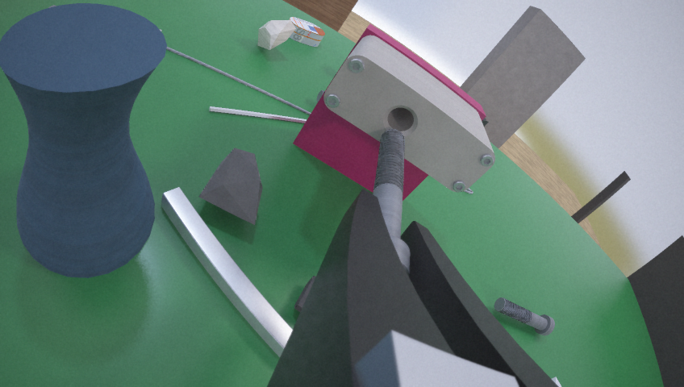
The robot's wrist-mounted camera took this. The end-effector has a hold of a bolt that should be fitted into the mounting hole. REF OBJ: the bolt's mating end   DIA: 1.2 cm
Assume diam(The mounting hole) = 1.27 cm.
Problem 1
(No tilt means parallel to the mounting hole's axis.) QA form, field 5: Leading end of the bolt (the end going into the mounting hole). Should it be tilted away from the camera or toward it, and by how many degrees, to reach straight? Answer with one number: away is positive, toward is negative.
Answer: 4°

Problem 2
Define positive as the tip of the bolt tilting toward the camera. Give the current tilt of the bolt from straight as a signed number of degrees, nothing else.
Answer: 4

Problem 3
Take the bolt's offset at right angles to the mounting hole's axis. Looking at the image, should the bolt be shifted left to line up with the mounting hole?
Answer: No

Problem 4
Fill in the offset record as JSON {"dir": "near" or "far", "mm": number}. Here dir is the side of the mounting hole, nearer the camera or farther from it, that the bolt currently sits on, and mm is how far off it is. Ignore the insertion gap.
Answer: {"dir": "far", "mm": 9.2}
